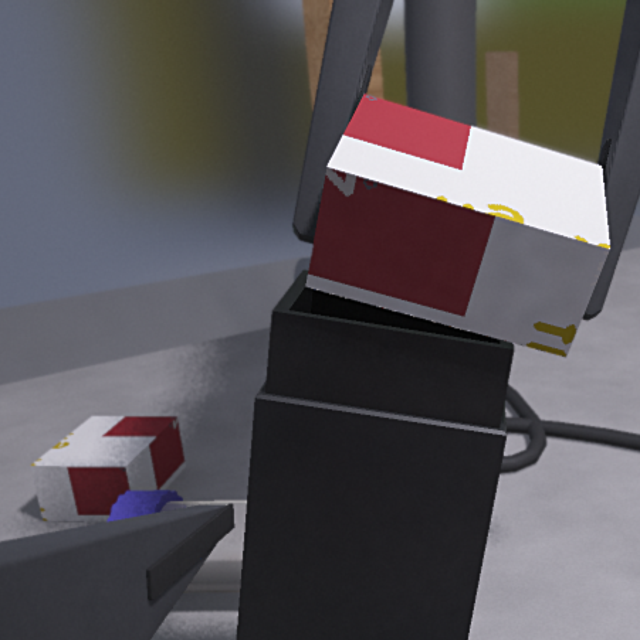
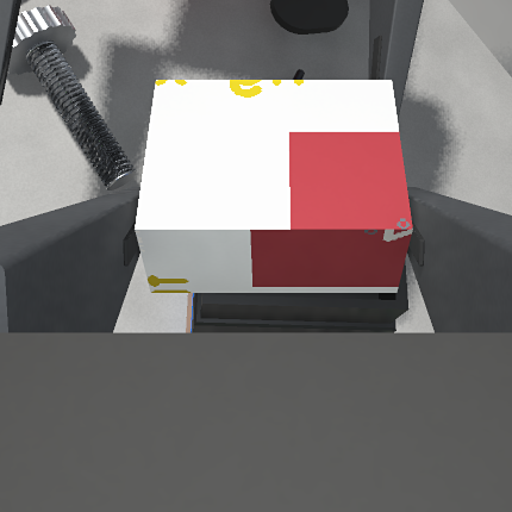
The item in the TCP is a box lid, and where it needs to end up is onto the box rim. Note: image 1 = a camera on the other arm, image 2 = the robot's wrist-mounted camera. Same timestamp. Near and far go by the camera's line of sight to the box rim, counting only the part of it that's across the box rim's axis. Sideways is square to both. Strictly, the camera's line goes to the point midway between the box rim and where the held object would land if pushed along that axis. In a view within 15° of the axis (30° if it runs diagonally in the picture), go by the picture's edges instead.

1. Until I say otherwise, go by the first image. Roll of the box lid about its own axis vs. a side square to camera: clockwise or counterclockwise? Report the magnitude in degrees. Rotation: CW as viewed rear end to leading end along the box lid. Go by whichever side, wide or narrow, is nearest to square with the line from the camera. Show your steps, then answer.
Across its leading end, its midline runs from (325, 241) to (565, 308)
Square to the camera, that would run from (326, 239) to (565, 311)
So it's rolled about 2° counterclockwise
Final answer: 2° counterclockwise
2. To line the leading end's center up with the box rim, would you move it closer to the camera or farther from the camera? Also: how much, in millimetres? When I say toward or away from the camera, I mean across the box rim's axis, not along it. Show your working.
The first image: leading end at (447, 275), box rim at (401, 306)
The second image: leading end at (273, 217), box rim at (306, 233)
Let g be the gap along the axis, d the offset away from the first image's camera, and s the offset to the right in the first image
s ≈ 7.8 mm
In the first image it looks 7.1 mm out along the axis: 0.96 g + 0.28 d - 0.01 s = 7.1
In the second image it looks -0.1 mm out along the axis: 0.33 g - 0.84 d - 0.44 s = -0.1
Solving: g = 7.7 mm, d = -0.9 mm
Final answer: 0.9 mm farther
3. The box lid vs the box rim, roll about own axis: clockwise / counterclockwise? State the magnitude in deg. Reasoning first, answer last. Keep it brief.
Across its leading end, its midline runs from (325, 241) to (565, 308)
Matched to the box rim, that would run from (325, 242) to (565, 307)
So it's rolled about 1° clockwise
Final answer: 1° clockwise
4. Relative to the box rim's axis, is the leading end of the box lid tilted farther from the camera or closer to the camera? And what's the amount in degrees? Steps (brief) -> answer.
If it were straight, the box lid would be seen about 76° from end-on
It's seen about 61° from end-on
Its rear end leans 76 - 61 = 15° closer to the camera, so its leading end points farther from the camera
Final answer: 15° farther
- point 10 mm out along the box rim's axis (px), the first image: (408, 255)
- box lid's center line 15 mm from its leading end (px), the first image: (468, 204)
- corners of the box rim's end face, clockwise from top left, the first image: (303, 269), (509, 303), (514, 349), (271, 310)
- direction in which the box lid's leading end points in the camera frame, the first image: [-0.29, 0.75, 0.59]
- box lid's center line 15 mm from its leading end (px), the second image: (273, 172)
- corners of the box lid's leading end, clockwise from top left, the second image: (167, 150), (379, 150), (396, 293), (151, 293)
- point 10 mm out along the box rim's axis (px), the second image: (313, 219)
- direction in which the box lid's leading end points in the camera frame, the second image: [0.00, 0.66, 0.75]
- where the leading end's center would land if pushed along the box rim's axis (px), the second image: (269, 228)
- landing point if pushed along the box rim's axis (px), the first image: (441, 314)
